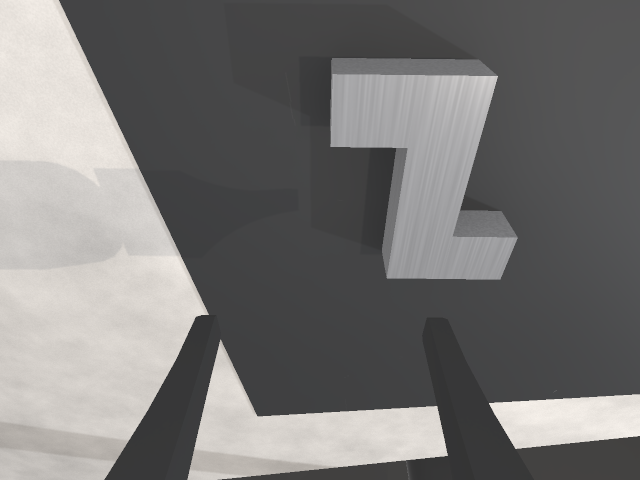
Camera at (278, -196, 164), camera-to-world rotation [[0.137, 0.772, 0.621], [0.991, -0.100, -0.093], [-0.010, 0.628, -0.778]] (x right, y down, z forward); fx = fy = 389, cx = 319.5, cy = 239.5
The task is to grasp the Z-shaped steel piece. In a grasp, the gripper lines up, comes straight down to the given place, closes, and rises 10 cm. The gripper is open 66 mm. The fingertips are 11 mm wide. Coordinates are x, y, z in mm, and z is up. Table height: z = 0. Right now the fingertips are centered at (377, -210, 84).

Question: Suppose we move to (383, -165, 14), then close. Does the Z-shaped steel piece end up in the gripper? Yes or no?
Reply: Yes

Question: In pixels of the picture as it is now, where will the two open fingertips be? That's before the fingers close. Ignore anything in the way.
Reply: (348, 204) and (492, 205)

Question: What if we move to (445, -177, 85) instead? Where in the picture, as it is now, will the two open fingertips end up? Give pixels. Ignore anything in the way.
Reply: (343, 424) and (500, 425)

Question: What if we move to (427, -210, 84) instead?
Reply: (255, 403) and (420, 405)

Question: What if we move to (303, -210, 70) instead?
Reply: (138, 75) and (421, 76)

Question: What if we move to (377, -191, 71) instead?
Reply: (279, 290) and (472, 292)
